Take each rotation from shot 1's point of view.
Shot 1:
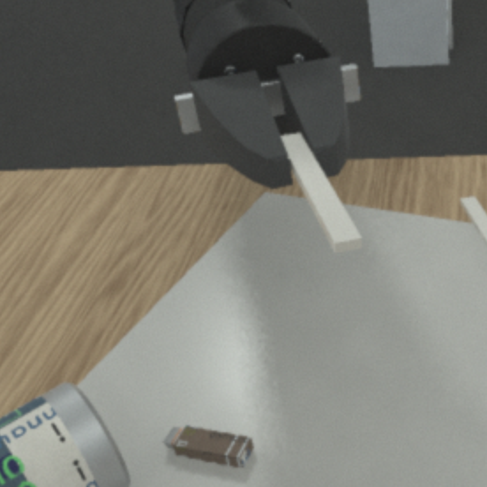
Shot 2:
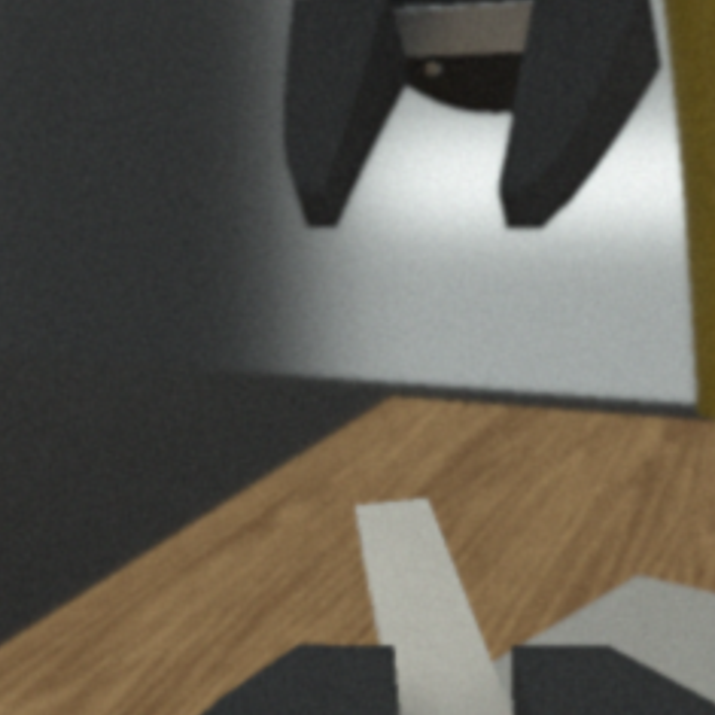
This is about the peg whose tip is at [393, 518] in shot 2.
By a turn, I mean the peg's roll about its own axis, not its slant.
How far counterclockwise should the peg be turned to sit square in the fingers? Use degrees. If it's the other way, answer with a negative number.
5
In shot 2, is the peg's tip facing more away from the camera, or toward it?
away
